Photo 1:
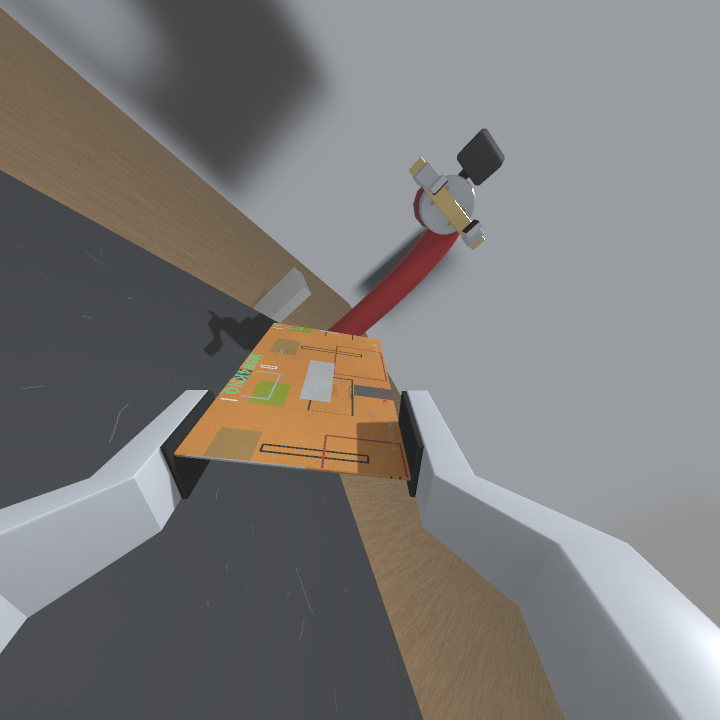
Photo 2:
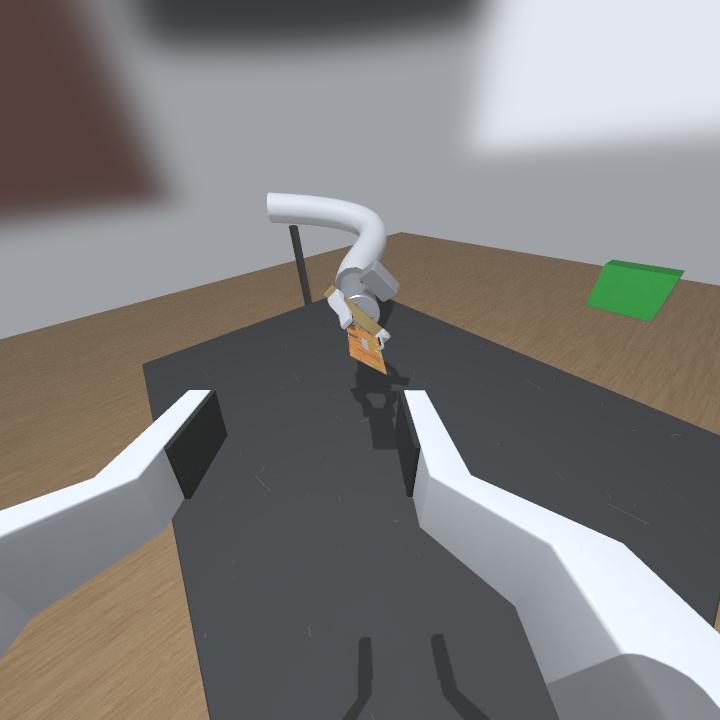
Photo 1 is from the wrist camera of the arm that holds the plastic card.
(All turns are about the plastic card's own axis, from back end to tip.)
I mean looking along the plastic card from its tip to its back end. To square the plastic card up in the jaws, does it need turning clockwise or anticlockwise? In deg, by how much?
Clockwise, 9.2°
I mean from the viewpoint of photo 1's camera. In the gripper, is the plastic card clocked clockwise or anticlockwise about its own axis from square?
Clockwise
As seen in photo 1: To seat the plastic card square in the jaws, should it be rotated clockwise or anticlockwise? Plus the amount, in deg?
Anticlockwise, 9.2°
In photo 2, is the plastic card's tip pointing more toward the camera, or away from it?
Toward
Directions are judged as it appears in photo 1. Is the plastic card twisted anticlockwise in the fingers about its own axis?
No
